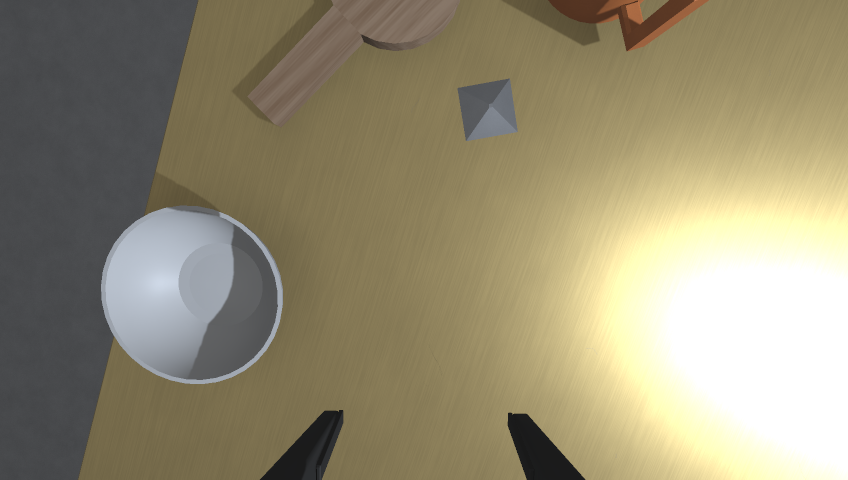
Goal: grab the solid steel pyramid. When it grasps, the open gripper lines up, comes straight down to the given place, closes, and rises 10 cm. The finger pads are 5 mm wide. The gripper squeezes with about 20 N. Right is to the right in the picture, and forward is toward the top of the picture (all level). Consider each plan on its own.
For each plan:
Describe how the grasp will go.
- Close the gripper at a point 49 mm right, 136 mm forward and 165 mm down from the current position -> It slips out of the fingers as they lift.
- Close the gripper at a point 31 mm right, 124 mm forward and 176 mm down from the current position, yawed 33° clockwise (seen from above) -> A finger hits the table on the way in.
